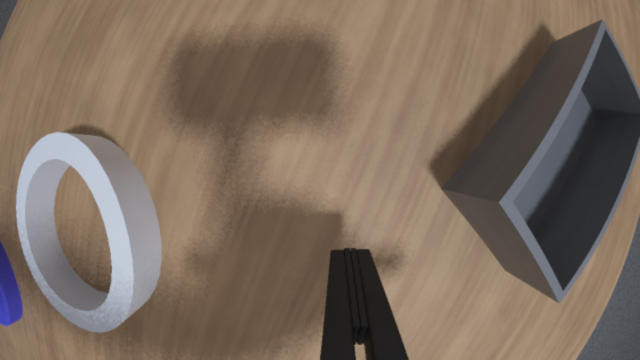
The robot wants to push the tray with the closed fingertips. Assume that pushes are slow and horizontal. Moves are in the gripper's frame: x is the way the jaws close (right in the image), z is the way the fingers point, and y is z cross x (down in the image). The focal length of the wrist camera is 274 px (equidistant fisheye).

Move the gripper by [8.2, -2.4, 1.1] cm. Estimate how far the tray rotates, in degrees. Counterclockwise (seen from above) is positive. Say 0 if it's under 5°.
0

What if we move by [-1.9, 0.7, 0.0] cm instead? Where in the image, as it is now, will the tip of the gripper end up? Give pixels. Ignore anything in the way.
[290, 273]

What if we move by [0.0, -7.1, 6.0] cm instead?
[340, 25]
